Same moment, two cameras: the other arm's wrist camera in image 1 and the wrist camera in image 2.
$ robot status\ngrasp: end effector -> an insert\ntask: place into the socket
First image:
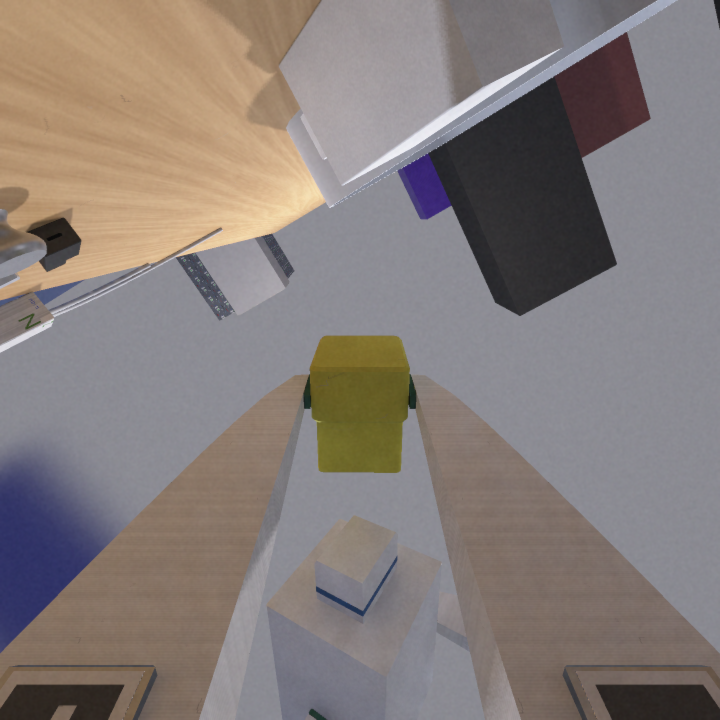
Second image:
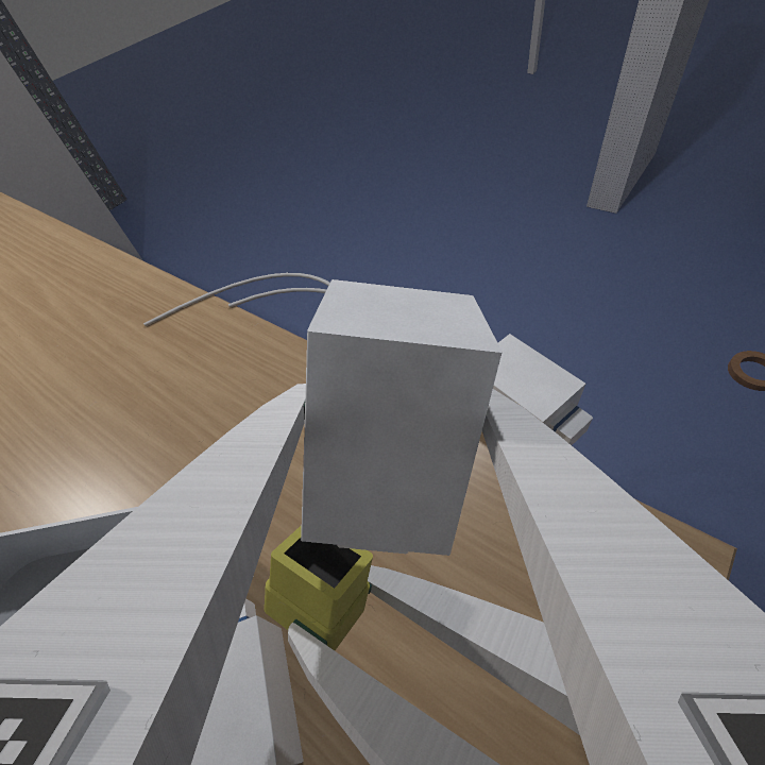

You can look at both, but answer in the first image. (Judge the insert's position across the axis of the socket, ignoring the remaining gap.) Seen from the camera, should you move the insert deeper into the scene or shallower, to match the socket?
Deeper
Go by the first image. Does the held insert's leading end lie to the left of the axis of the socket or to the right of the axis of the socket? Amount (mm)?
0.9 mm left
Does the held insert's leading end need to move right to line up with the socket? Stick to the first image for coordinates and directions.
Yes
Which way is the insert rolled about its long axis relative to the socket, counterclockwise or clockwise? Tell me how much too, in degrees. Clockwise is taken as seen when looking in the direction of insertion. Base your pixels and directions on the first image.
30° counterclockwise
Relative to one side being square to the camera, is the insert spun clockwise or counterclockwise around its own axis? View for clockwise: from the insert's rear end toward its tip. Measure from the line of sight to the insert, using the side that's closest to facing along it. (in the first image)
Counterclockwise
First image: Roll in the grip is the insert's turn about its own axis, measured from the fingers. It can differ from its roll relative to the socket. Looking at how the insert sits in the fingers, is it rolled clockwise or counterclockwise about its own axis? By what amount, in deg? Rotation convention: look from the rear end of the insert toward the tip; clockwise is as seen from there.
0°
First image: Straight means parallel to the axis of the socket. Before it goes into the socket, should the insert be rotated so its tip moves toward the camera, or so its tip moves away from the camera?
It should be rotated so its tip moves away from the camera.
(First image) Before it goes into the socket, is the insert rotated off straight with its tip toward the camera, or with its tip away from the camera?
It's rotated with its tip toward the camera.
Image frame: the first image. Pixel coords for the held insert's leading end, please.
(357, 545)
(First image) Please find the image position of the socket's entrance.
(360, 445)
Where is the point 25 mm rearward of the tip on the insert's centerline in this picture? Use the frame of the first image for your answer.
(358, 597)
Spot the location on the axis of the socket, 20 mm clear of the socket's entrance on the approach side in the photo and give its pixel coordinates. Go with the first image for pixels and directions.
(360, 491)
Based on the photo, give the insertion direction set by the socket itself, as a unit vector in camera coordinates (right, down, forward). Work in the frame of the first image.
[0.00, -0.95, -0.32]
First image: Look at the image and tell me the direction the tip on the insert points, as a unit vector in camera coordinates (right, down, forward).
[-0.01, -0.93, -0.38]
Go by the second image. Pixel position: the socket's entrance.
(323, 554)
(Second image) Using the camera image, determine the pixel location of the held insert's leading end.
(373, 531)
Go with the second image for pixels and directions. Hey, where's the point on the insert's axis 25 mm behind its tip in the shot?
(380, 479)
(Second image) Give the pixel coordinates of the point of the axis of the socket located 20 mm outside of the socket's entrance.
(328, 520)
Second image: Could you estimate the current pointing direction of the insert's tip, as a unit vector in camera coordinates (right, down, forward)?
[-0.11, 0.88, 0.47]
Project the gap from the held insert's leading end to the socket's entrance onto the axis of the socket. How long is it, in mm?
27.3 mm
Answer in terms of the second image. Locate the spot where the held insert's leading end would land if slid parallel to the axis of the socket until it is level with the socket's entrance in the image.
(363, 579)
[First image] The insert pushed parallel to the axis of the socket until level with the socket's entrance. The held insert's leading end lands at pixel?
(357, 477)
